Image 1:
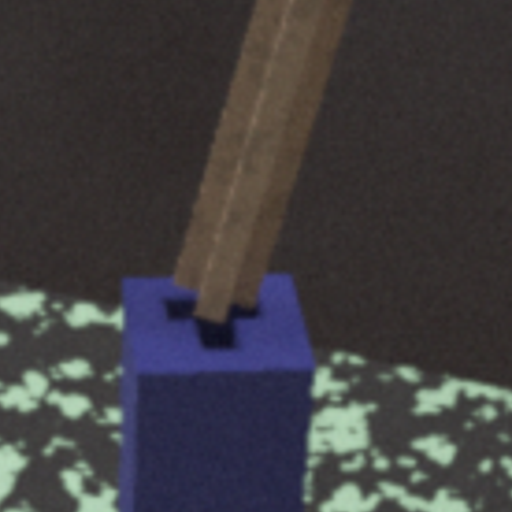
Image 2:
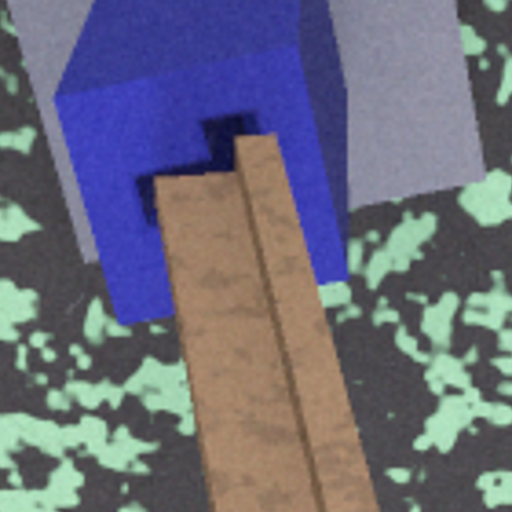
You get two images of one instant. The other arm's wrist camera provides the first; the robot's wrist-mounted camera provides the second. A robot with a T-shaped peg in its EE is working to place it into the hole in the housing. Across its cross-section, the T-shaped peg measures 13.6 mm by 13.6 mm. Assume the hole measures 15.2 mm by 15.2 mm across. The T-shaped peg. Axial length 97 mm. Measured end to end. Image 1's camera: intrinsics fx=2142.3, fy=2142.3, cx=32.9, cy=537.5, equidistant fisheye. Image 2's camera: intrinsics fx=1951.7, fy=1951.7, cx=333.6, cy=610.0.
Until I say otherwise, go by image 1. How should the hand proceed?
Swing the T-shaped peg's rear end 14° left and 9° toward the camera, pivoting on its leading end. Twist it 12° counterclockwise, as seen from its rear end. Move the T-shaped peg 1 mm right and 1 mm toward the camera. Then push it straight in.
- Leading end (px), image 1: (212, 302)
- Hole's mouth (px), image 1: (216, 322)
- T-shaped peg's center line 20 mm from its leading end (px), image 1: (247, 189)
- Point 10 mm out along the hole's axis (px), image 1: (219, 268)
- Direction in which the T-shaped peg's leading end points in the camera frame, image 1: [-0.24, 0.83, 0.50]
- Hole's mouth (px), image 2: (204, 191)
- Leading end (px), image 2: (215, 191)
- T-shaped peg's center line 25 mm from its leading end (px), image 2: (245, 321)
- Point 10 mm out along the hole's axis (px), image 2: (199, 221)
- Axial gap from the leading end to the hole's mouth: 3 mm
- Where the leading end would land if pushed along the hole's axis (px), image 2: (217, 183)
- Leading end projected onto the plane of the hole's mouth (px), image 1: (211, 316)

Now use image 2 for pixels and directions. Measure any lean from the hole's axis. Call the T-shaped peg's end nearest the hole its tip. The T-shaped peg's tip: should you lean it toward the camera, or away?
away
